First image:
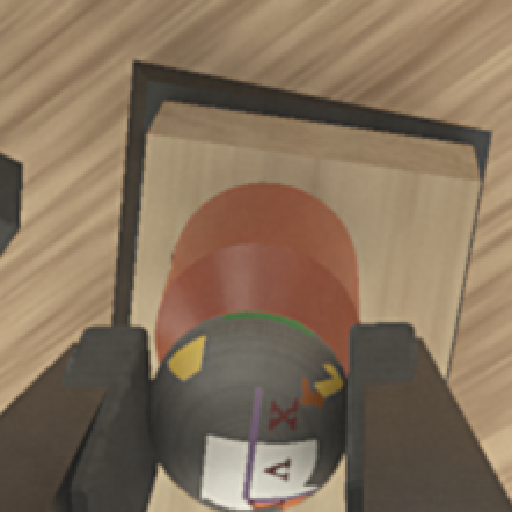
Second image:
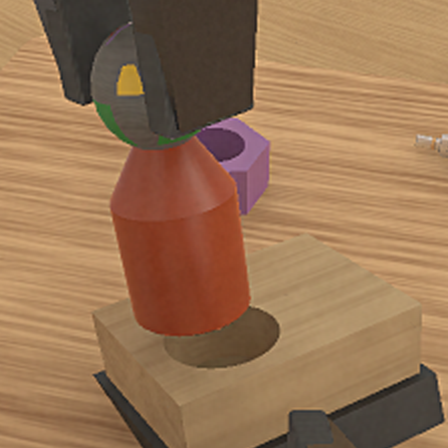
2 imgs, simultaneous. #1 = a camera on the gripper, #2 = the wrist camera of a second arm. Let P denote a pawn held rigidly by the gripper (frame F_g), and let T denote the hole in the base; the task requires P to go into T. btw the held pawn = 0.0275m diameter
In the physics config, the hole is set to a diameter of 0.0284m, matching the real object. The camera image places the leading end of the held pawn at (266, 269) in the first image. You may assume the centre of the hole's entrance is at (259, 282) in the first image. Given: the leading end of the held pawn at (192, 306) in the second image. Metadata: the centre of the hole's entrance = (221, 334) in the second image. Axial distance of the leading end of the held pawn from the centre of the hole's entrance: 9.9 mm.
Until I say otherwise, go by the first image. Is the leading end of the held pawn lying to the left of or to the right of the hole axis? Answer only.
Right
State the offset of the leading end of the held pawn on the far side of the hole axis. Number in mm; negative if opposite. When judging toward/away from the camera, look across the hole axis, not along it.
-6.0
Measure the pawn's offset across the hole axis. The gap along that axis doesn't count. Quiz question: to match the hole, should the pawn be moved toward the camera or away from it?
Away from it
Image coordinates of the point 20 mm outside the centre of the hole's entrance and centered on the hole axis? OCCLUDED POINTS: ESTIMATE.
(250, 330)
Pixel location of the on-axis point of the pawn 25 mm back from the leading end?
(259, 333)
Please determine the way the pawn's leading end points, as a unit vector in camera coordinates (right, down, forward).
[-0.06, -0.40, 0.92]
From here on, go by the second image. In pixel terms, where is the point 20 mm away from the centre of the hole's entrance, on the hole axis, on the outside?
(211, 260)
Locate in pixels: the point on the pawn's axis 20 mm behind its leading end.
(178, 226)
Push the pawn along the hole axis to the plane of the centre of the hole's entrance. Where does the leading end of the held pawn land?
(198, 341)
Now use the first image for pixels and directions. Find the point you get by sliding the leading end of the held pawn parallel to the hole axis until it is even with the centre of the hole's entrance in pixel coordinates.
(270, 247)
